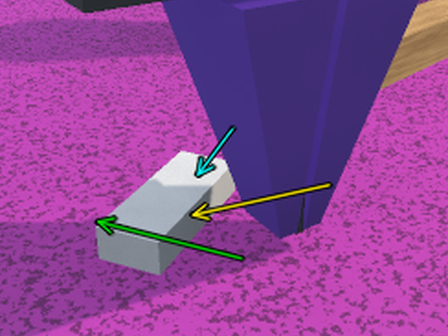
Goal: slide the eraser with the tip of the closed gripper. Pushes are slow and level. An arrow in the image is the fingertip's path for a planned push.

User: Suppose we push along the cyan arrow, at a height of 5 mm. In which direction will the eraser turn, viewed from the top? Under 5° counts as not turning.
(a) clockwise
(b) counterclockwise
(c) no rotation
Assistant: c
